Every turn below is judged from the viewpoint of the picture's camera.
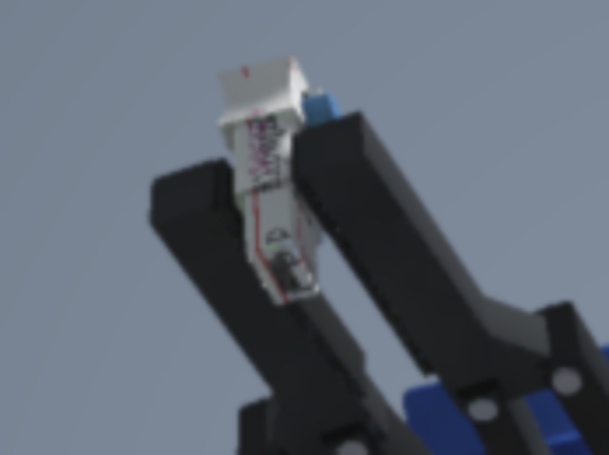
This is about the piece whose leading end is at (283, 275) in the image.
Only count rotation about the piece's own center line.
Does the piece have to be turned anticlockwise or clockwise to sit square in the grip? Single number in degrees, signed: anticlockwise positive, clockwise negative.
6
